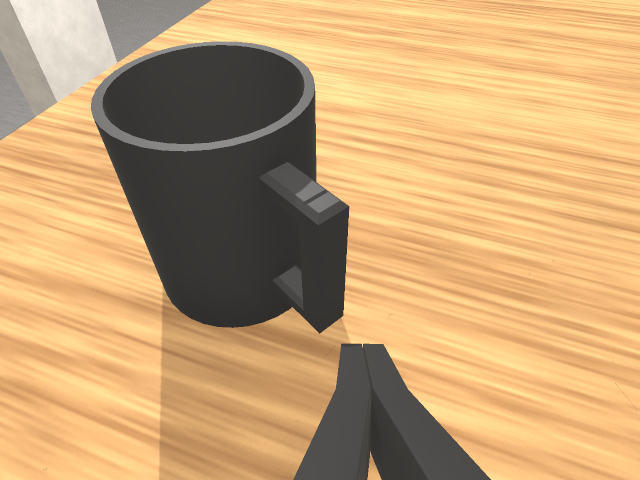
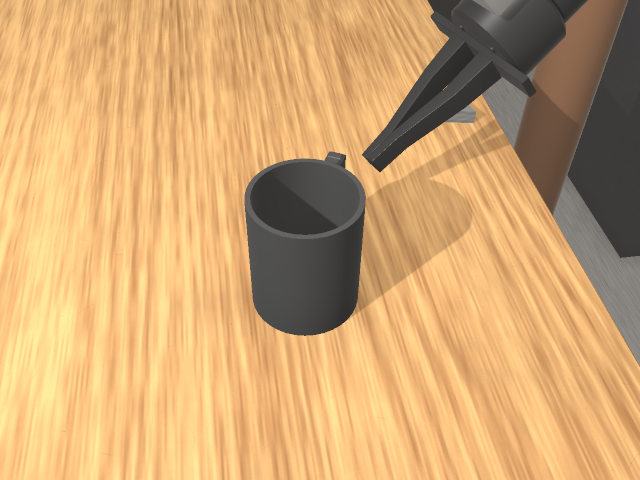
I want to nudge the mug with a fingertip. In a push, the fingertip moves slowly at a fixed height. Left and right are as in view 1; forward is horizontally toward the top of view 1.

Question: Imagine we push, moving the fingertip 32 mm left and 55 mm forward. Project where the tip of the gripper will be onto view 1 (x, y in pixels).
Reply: (264, 231)

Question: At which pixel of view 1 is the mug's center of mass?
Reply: (237, 208)

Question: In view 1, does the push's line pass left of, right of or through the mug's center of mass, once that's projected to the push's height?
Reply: Through it

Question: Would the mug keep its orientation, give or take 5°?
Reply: Yes.

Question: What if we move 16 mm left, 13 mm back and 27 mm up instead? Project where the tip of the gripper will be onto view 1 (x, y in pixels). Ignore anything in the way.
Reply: (296, 364)

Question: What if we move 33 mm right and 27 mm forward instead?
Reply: (459, 291)

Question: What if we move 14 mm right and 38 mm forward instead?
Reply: (397, 265)

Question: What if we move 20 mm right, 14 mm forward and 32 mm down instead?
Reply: (410, 377)

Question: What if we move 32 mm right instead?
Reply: (477, 370)
